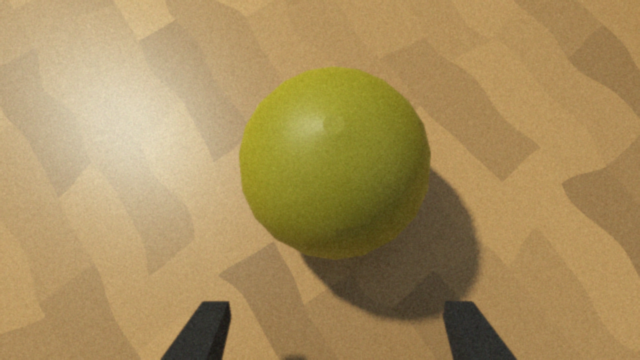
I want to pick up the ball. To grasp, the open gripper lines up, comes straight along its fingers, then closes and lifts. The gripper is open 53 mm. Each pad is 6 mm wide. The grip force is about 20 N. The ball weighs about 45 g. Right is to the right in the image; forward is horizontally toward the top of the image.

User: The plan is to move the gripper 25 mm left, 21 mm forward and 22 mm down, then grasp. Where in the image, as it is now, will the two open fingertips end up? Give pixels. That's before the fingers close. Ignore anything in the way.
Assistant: [172, 239] and [340, 238]

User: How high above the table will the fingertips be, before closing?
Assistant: 6 mm

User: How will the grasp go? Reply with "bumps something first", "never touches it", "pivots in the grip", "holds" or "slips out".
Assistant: bumps something first

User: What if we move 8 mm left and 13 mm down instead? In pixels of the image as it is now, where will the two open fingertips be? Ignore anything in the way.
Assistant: [212, 307] and [402, 307]

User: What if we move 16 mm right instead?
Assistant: [293, 308] and [508, 308]

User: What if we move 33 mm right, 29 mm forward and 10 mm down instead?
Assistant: [357, 204] and [543, 203]
